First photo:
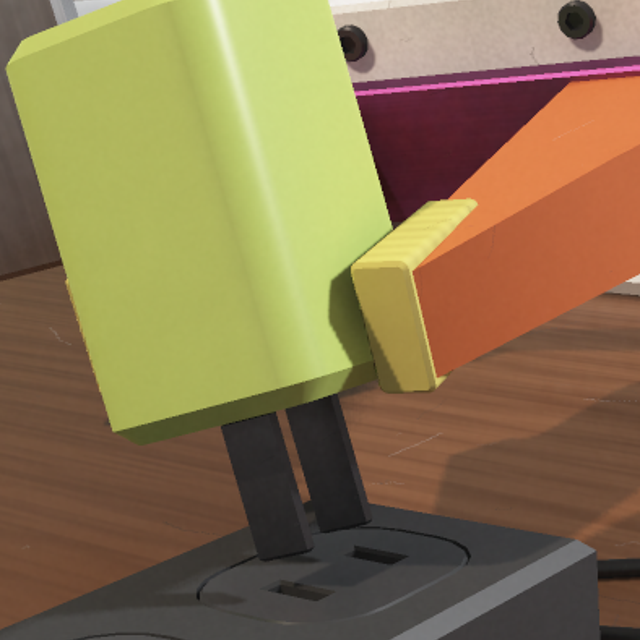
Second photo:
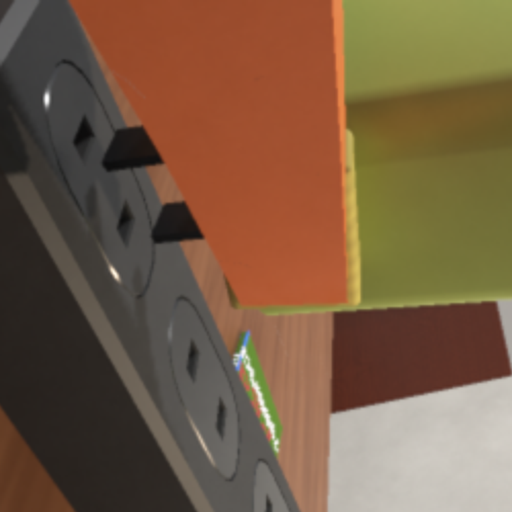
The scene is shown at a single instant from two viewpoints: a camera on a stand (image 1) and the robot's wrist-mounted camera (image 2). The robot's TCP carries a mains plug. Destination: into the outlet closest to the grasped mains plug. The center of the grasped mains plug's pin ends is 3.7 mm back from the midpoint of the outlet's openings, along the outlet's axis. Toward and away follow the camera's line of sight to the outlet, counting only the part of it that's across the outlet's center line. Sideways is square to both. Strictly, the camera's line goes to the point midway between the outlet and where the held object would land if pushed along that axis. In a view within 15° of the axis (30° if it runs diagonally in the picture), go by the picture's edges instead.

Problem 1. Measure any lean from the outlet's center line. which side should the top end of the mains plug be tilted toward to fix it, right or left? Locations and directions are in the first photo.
right
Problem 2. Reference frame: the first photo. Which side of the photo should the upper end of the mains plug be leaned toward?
The right.
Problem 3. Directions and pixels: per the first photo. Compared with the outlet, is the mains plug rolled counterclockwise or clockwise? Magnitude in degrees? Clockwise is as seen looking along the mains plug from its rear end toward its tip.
11° counterclockwise
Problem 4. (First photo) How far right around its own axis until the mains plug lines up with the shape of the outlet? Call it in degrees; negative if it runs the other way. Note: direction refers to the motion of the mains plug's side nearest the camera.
-11
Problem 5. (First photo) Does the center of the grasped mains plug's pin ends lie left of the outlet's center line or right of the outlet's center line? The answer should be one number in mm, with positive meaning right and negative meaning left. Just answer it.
-1.6
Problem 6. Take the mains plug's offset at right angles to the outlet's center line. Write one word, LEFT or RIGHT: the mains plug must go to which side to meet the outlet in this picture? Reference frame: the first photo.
RIGHT
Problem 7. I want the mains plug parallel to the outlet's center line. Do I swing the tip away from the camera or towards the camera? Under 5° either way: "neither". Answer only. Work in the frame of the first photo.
Away
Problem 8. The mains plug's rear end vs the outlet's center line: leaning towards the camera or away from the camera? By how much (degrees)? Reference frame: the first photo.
12° away
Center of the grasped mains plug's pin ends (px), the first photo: (318, 542)
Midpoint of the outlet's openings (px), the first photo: (335, 572)
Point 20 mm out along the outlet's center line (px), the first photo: (322, 397)
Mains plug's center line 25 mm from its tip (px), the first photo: (255, 323)
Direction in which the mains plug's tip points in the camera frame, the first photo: [0.27, 0.96, 0.07]
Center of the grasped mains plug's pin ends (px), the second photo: (134, 188)
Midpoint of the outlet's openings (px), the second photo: (106, 183)
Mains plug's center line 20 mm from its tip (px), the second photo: (267, 171)
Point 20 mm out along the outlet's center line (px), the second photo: (246, 146)
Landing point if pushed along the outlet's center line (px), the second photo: (108, 195)
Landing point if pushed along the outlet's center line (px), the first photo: (321, 574)
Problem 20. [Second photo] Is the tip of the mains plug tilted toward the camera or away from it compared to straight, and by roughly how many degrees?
Away from the camera, 16°
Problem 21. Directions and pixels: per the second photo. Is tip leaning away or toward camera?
away
